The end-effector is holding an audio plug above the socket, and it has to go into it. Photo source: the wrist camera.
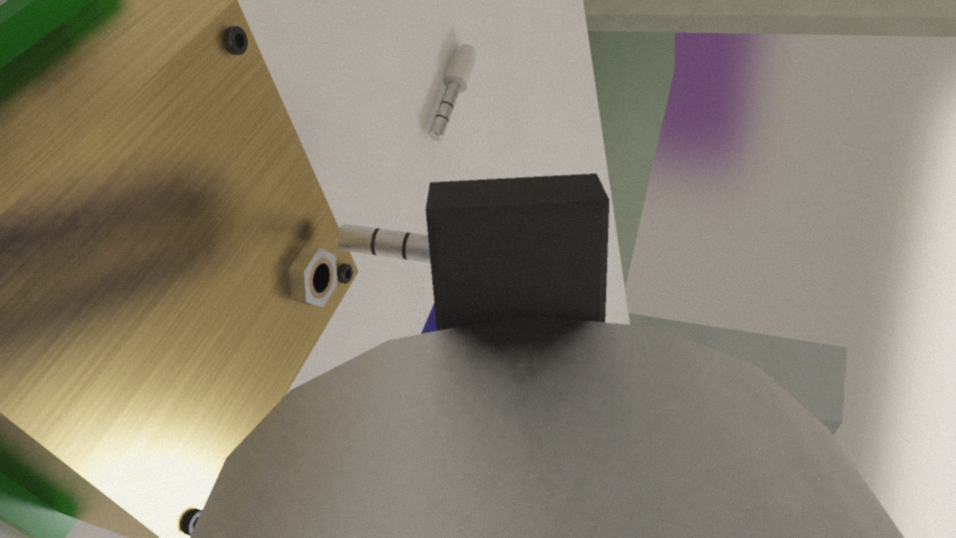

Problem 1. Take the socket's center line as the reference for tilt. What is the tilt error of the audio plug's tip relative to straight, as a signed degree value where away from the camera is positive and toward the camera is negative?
-9°

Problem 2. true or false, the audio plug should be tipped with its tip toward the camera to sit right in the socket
false

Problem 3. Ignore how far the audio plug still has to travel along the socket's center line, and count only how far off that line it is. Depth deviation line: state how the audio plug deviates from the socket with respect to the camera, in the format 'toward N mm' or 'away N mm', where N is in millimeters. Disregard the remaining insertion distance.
away 4 mm

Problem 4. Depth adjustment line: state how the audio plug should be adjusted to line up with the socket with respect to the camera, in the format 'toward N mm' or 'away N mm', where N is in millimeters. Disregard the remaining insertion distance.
toward 4 mm

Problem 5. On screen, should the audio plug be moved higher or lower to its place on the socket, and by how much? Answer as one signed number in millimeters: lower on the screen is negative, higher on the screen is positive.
-10 mm

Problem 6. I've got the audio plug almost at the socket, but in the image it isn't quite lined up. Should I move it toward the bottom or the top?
bottom
